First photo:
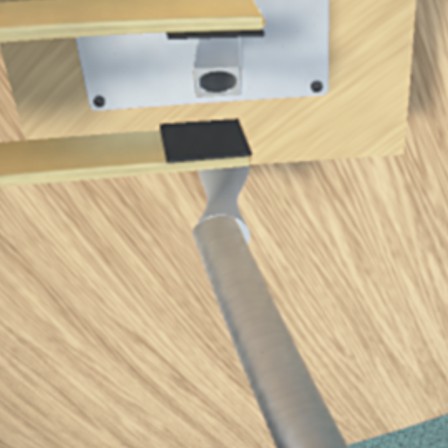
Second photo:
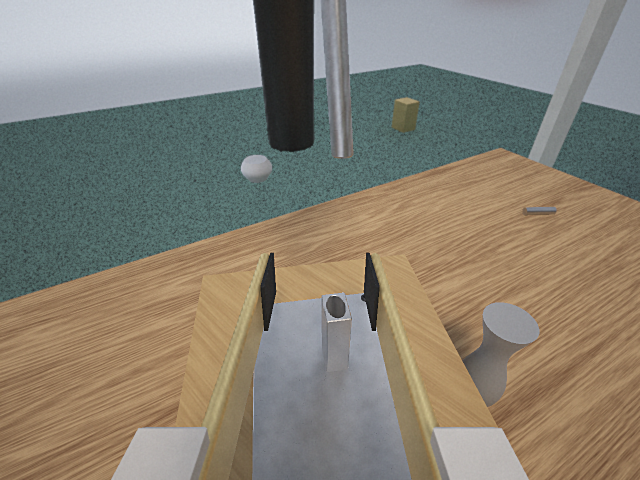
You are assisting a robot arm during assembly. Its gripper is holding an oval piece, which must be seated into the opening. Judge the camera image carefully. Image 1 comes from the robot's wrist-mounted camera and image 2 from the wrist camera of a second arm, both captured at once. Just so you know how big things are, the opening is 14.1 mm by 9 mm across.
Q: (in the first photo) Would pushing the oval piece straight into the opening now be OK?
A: No. Swing the oval piece's rear end 15° to the left and 5° further from the camera, pivoting on its tip. Shift the oval piece 1.7 mm to the left and 0.8 mm nearer to the camera. Then slide it straight in.
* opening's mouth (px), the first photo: [217, 82]
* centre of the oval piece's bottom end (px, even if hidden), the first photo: [214, 226]
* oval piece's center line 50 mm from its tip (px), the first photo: [276, 371]
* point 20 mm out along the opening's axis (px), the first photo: [215, 111]
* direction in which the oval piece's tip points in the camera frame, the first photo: [-0.41, -0.50, 0.76]
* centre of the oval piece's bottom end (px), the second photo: [342, 156]
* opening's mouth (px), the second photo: [336, 306]
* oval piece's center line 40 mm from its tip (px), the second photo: [334, 22]
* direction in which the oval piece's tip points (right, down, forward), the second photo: [0.09, 0.92, 0.38]
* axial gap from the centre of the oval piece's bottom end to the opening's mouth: 76.5 mm
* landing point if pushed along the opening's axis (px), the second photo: [337, 303]
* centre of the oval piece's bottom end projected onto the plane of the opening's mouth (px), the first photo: [222, 84]
